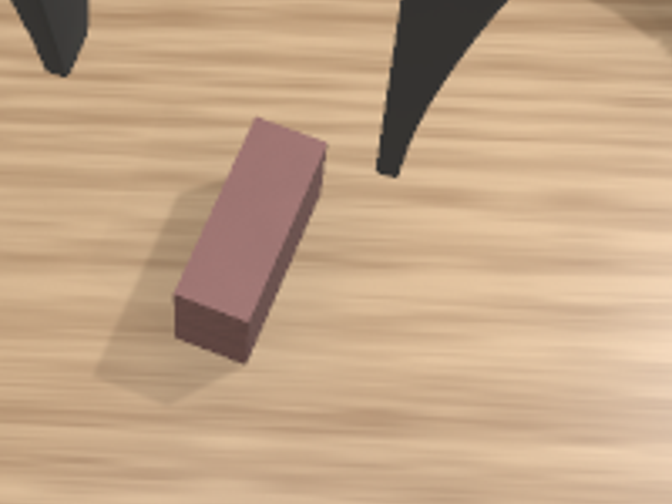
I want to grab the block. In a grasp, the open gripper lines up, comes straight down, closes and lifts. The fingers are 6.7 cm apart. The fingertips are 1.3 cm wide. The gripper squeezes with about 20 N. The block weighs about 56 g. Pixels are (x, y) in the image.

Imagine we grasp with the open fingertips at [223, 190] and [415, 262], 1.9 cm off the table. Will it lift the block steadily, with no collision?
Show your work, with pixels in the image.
Way in: clear.
The fingers overlap it by 1.8 cm from their tips.
Width at the pads: 2.8 cm
Once gripped, the pads press on it head-on.
Weight: about 56 g
Center of mass: [250, 241], 1.3 cm horizontally from the middle of where it's gripped
The pads can hold that.
Answer: Yes
